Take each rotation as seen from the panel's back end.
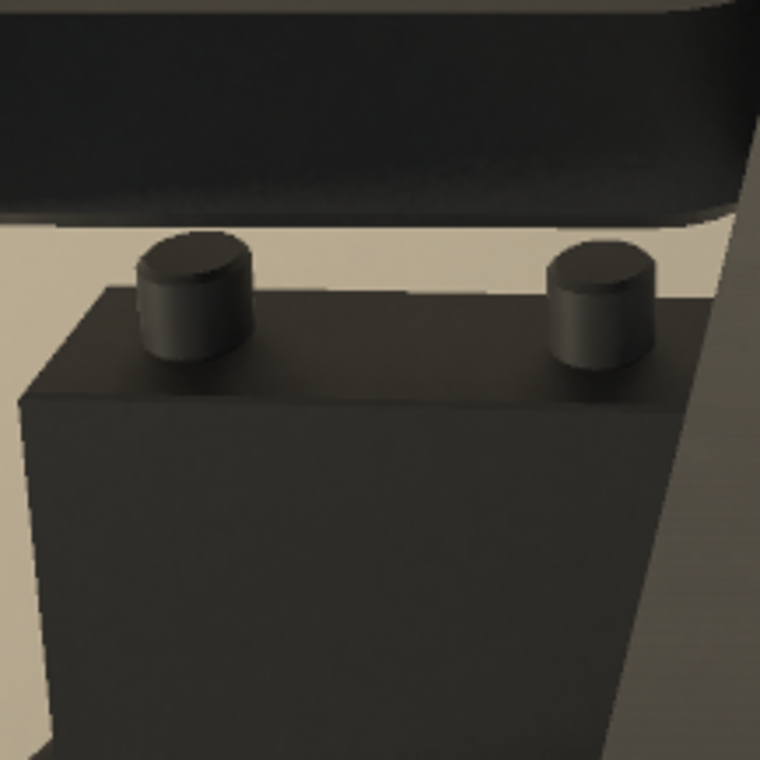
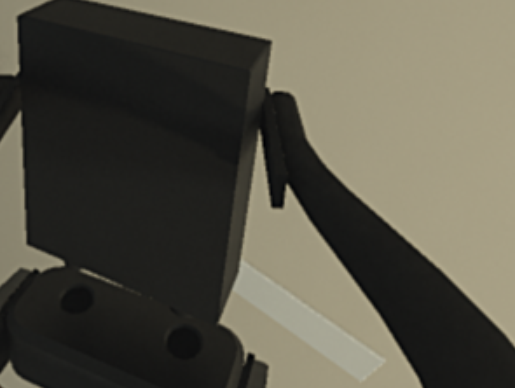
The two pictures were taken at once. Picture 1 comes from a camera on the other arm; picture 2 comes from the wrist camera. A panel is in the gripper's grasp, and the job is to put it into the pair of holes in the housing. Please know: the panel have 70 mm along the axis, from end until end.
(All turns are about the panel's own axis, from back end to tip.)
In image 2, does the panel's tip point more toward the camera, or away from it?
away
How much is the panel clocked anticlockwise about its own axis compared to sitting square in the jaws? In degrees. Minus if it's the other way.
-19
